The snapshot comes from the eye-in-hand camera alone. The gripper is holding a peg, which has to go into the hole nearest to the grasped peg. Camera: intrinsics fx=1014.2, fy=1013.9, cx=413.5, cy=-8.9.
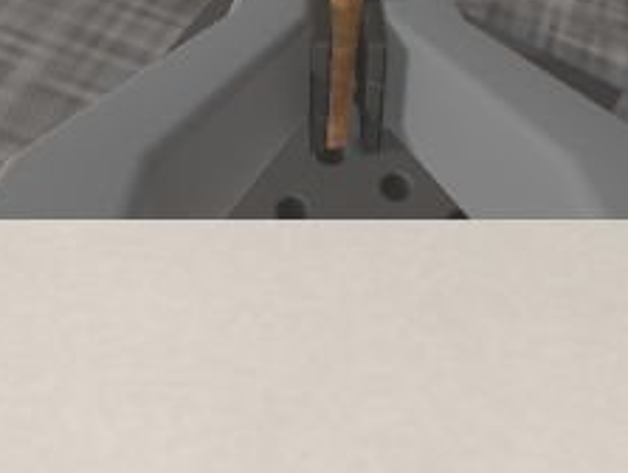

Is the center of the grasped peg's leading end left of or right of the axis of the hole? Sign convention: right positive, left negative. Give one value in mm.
-0.1
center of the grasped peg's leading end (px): (332, 135)
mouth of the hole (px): (331, 150)
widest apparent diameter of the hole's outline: 29 px
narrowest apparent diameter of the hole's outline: 26 px
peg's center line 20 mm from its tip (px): (338, 70)
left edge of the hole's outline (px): (316, 149)
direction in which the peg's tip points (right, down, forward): [-0.11, 0.60, 0.79]
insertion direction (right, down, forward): [-0.11, 0.60, 0.79]
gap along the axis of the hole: 5.3 mm
